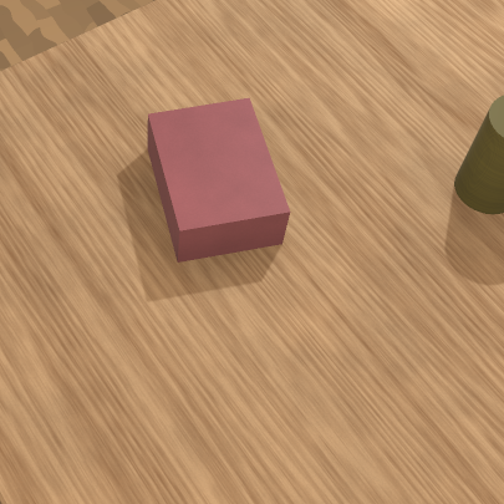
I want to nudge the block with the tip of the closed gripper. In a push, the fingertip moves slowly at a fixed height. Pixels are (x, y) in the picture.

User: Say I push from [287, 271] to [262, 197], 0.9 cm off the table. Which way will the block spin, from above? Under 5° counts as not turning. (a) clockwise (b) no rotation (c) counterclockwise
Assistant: c

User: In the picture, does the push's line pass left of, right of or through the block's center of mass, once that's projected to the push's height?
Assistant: Right of it

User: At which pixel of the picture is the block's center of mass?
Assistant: [214, 178]

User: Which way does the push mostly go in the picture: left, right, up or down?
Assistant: up
